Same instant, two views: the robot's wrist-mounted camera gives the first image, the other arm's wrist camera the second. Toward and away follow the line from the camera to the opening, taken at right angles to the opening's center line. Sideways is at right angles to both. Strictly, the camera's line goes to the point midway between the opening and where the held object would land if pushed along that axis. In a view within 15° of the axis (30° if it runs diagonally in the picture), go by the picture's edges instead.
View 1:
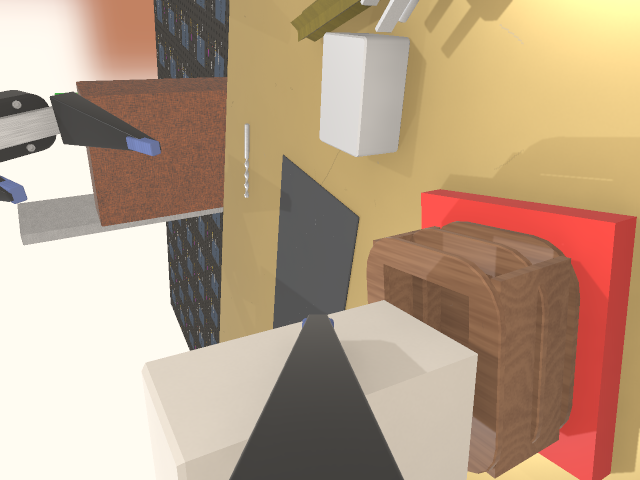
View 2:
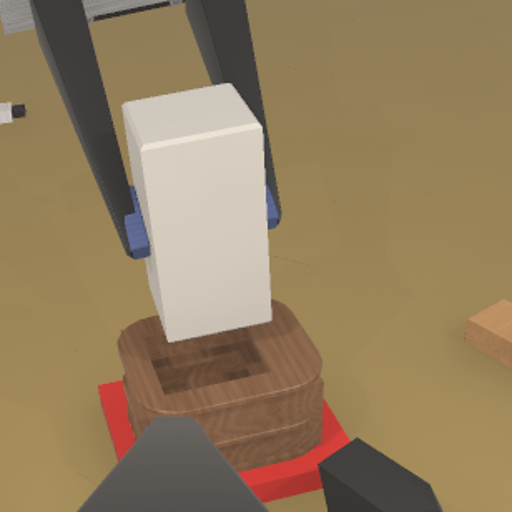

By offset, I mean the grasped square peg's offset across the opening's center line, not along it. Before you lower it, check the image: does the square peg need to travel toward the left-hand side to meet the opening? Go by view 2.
Yes
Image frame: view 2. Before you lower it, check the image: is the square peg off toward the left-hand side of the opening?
No
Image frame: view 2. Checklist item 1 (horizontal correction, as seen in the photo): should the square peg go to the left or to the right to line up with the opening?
Left
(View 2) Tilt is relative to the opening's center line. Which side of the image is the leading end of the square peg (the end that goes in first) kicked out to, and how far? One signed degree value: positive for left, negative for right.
-2°
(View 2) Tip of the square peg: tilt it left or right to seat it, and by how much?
Left by 2°
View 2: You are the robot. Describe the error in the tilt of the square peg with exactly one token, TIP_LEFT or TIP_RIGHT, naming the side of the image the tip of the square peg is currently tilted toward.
TIP_RIGHT
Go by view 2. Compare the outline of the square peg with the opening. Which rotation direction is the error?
Clockwise
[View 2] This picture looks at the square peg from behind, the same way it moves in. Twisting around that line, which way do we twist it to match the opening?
Counterclockwise.
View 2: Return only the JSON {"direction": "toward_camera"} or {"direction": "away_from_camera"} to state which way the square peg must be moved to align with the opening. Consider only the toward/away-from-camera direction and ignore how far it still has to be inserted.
{"direction": "toward_camera"}
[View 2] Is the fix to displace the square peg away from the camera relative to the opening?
No
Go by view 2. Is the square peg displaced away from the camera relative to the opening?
Yes
